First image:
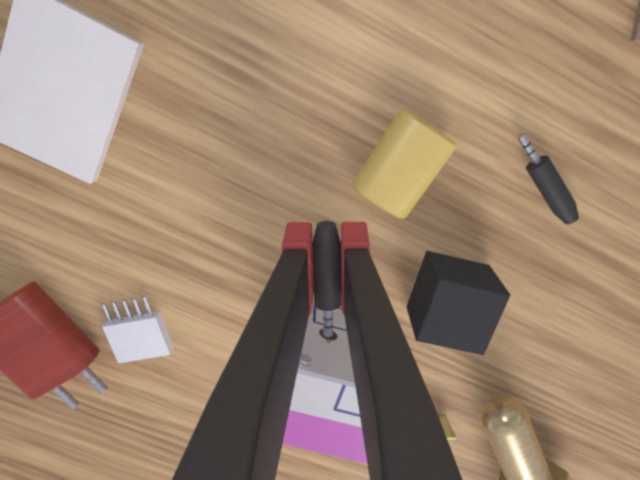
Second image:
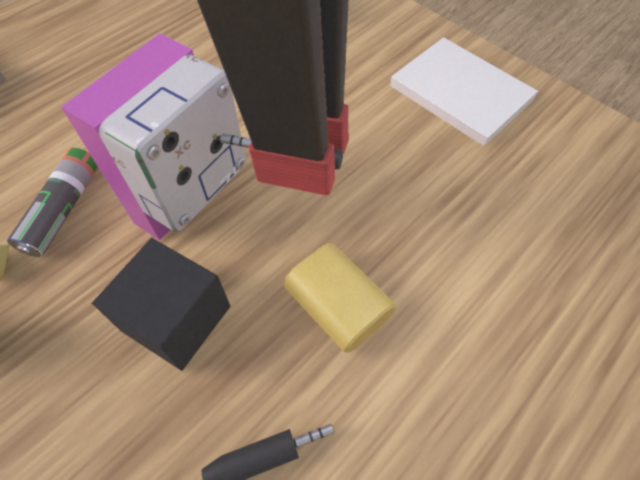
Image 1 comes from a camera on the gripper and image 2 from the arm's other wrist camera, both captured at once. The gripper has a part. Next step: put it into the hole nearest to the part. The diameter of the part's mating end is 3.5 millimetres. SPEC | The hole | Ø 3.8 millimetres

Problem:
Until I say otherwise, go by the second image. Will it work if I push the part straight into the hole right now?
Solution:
Not yet. Swing the part's back end 17° down in the image and 7° towards the camera, pivoting on its tip. Shift the part 3.0 mm down in the image and 3.6 mm away from the camera. Then guide it straight in.
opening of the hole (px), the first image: (328, 334)
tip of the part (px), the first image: (328, 335)
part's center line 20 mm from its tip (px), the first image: (327, 289)
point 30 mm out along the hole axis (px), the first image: (352, 266)
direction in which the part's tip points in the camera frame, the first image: [0.02, 0.90, 0.43]
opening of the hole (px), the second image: (216, 144)
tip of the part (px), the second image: (221, 137)
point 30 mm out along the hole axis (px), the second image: (281, 180)
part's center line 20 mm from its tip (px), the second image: (273, 147)
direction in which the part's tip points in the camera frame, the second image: [-0.96, -0.21, 0.18]
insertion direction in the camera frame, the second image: [-0.83, -0.48, 0.28]
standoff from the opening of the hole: 2.6 mm
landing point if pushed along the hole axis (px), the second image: (215, 134)
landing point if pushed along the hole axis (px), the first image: (326, 340)
